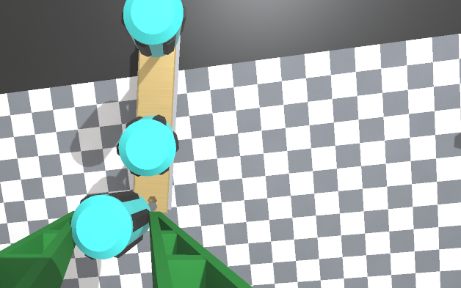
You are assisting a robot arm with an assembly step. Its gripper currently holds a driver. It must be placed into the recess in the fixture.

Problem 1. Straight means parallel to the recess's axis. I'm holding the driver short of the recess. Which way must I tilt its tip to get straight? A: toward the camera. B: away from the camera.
A
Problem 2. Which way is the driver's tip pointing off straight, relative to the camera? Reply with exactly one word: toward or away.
away
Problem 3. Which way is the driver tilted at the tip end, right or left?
Right
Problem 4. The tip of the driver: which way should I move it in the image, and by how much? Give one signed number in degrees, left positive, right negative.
9°
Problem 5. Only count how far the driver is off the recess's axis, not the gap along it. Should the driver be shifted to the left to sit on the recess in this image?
Yes
